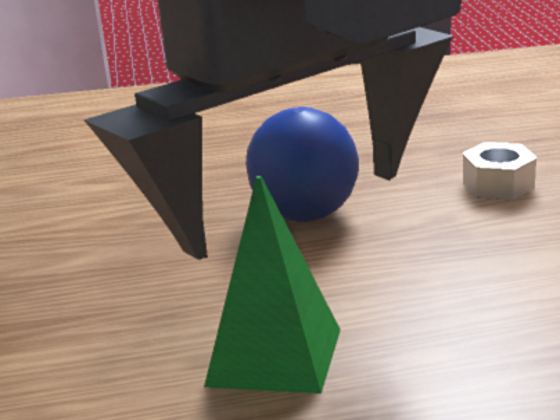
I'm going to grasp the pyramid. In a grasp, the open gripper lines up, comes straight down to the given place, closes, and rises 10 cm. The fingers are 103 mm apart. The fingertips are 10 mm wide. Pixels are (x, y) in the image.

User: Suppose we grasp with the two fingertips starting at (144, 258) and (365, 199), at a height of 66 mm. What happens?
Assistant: It's held firmly, and lifts cleanly.
